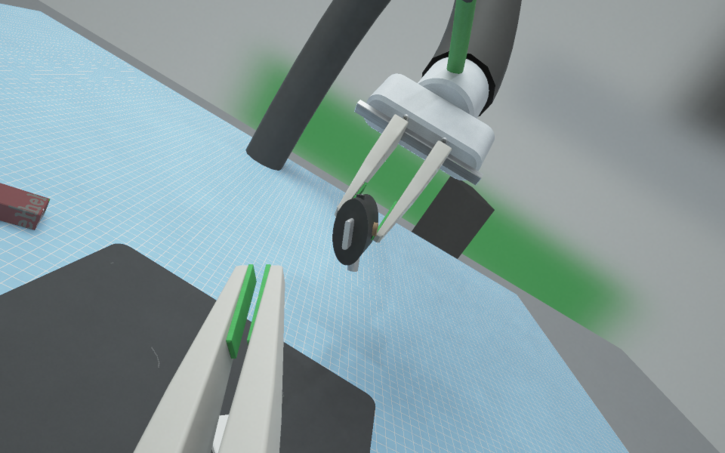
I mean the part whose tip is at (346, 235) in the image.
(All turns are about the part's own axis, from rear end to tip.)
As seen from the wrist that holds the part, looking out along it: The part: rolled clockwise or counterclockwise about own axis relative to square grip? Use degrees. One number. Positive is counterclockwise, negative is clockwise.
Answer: -23.3
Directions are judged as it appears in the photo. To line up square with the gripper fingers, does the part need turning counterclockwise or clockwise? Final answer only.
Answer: Clockwise
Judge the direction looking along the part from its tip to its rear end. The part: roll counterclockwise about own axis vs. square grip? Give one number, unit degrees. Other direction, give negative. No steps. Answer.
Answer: +23.3
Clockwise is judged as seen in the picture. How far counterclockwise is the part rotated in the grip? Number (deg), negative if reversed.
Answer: +23.3
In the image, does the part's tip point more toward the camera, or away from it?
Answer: Toward
